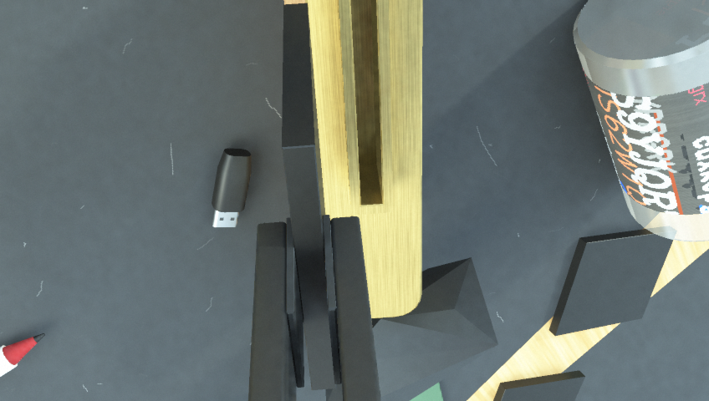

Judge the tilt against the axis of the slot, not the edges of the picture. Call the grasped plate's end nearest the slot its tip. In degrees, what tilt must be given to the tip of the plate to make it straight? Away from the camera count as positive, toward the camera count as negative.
+5°
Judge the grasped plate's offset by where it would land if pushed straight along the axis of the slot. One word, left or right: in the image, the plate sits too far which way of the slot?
left
